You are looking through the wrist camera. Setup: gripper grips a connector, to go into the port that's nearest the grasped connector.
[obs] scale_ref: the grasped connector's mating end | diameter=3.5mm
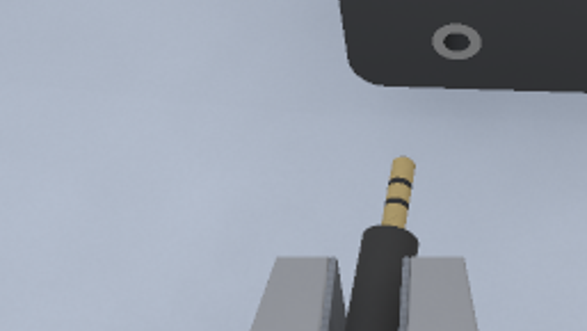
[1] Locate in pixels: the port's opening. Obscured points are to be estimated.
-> (456, 42)
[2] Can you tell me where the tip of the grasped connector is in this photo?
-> (404, 161)
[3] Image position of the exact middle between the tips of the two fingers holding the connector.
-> (375, 302)
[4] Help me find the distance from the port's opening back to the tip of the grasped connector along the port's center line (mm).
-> 22 mm
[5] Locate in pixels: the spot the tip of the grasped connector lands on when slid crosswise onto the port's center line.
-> (451, 155)
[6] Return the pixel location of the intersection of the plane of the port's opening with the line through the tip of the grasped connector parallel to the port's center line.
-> (412, 49)
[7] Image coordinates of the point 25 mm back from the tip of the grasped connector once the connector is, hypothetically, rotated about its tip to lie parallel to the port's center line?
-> (393, 310)
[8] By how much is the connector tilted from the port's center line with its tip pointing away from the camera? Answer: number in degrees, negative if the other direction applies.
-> 1
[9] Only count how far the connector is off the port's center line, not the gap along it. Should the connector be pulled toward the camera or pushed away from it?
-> pulled
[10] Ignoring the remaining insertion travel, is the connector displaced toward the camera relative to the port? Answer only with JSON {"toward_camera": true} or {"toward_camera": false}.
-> {"toward_camera": false}
